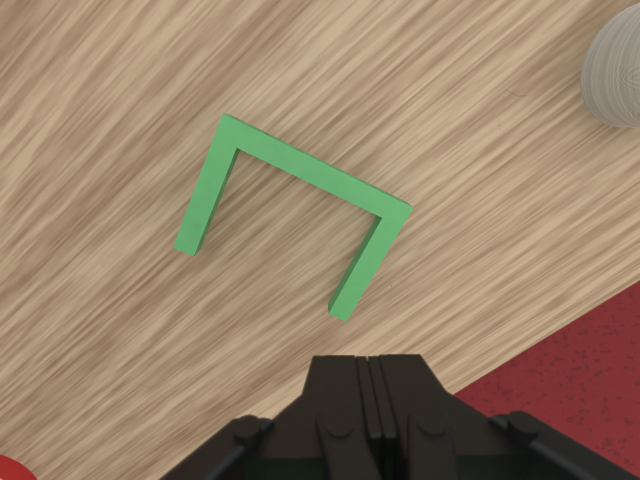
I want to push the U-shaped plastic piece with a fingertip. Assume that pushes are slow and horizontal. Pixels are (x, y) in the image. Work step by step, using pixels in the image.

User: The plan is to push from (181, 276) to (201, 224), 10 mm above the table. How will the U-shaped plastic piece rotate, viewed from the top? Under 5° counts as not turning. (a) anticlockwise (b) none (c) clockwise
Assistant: Center of mass: (300, 206)
Looking along the push, its line passes 57 mm left of the center of mass.
Pushing on the left turns it clockwise.
Answer: c
